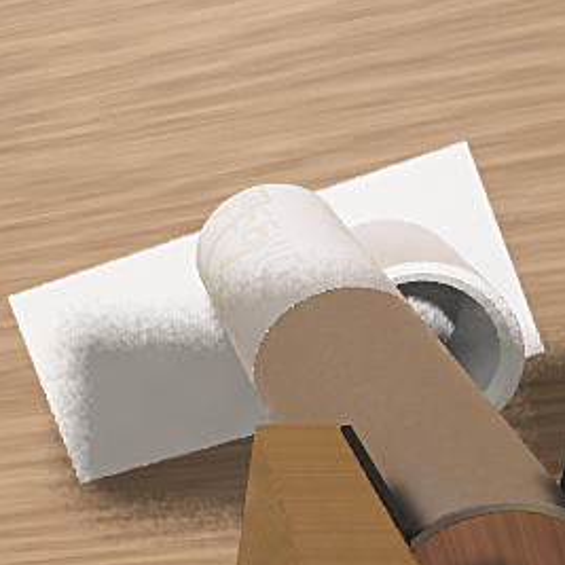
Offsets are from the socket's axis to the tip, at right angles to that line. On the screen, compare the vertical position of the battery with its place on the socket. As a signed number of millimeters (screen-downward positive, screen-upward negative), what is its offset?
-18.4 mm
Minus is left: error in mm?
-24.5 mm
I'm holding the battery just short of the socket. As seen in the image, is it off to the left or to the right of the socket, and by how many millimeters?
To the left, 24.5 mm
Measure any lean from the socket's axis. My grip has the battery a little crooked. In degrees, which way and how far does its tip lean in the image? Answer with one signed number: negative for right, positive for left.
15°
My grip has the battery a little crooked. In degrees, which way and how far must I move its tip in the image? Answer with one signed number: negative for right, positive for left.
-15°
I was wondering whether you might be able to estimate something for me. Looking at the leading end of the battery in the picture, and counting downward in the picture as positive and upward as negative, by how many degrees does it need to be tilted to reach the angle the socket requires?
+15°
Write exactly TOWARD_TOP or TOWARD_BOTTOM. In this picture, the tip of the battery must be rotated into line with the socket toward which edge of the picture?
TOWARD_BOTTOM
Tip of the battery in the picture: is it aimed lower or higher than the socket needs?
higher
